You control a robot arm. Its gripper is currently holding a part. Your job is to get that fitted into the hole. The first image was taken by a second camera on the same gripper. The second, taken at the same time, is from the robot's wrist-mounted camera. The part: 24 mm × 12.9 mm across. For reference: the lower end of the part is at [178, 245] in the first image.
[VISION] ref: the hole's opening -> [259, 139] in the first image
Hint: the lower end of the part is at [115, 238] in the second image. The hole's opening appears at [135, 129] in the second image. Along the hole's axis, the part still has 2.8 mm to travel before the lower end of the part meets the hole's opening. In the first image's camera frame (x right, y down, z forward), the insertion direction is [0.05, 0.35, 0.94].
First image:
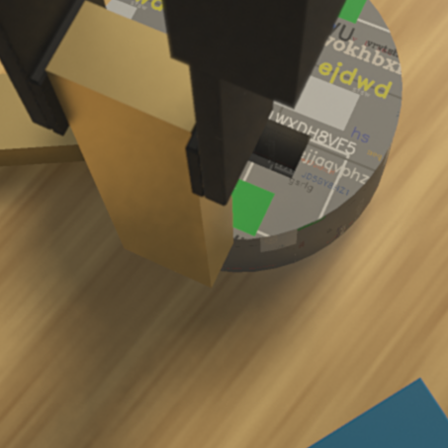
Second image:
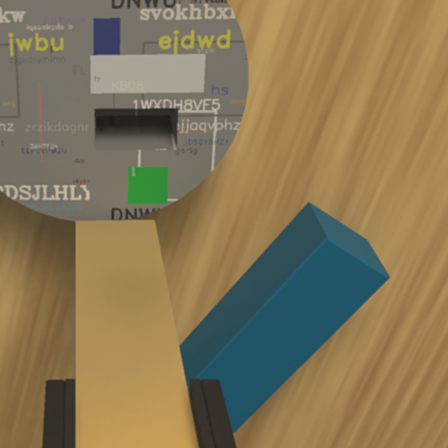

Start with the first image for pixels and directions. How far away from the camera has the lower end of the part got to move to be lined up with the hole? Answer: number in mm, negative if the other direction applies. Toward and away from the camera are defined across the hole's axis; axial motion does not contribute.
+26

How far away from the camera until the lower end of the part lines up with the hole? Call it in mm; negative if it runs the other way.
+26

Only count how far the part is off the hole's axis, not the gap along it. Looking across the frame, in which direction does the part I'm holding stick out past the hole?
To the left.

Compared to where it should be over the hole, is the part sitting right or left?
left

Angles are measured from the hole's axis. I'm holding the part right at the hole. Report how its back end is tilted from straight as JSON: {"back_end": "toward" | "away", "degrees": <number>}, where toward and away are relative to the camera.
{"back_end": "toward", "degrees": 2}

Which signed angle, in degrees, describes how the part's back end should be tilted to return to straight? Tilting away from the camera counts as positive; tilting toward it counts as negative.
+2°

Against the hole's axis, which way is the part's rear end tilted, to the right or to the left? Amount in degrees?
2 degrees right

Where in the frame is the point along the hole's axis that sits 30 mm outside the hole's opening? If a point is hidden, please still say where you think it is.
[257, 89]

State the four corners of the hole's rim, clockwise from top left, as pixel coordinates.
[227, 101], [311, 135], [291, 178], [206, 143]

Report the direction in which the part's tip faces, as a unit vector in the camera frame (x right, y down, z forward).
[0.02, 0.33, 0.94]

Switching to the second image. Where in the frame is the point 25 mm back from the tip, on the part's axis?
[119, 282]

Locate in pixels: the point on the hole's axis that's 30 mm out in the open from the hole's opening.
[139, 170]

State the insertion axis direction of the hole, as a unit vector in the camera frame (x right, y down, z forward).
[0.08, -0.41, 0.91]

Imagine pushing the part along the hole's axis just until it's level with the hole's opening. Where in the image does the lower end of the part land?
[115, 234]

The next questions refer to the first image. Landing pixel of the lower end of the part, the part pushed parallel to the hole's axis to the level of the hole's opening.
[179, 248]
